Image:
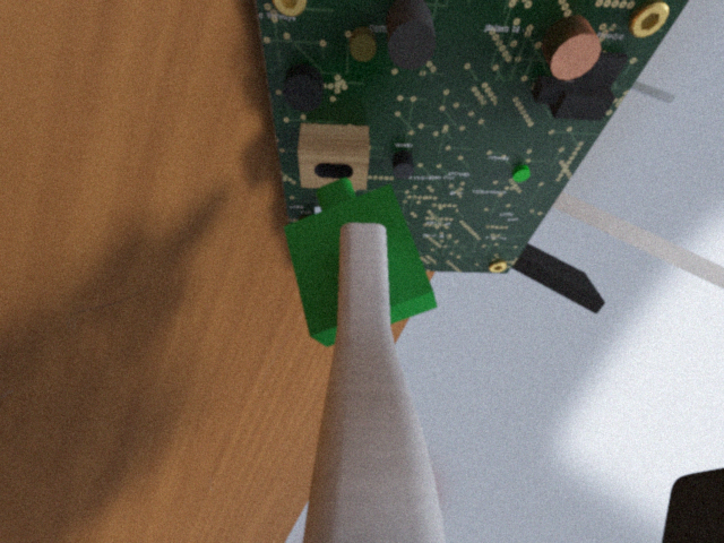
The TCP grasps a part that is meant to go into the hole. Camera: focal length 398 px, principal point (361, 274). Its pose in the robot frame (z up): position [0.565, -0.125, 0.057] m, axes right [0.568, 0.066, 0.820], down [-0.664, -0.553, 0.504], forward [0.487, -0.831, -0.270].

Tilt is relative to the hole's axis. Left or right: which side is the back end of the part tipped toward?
Right

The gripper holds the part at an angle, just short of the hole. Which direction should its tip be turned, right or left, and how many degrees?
Right, 16.3 degrees

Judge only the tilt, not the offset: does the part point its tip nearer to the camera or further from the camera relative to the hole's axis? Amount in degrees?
Nearer, 5.1°

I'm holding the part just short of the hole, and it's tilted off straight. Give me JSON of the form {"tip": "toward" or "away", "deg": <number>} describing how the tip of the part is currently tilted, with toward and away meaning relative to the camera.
{"tip": "toward", "deg": 5.1}

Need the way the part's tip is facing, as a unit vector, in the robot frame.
[0.62, 0.10, -0.78]

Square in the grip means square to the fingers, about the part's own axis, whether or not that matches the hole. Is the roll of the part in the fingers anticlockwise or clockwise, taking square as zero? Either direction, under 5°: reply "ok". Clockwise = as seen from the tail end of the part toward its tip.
Anticlockwise

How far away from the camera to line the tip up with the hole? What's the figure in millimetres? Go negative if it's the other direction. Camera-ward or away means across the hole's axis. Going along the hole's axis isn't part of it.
2.1

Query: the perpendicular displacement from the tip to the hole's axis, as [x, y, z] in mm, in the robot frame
[0.0, -2.1, -0.1]

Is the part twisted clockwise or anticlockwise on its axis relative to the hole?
Anticlockwise

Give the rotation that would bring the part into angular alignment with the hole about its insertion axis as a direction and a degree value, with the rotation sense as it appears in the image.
clockwise 18.8 deg

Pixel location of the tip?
(333, 186)

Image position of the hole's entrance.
(333, 171)

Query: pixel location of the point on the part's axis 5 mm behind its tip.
(339, 206)

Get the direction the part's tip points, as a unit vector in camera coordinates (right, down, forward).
[-0.28, -0.86, 0.43]

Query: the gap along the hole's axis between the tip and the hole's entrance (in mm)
6.7 mm

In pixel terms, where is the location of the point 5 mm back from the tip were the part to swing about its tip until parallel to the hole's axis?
(332, 205)

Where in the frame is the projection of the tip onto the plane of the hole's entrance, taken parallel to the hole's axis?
(334, 163)
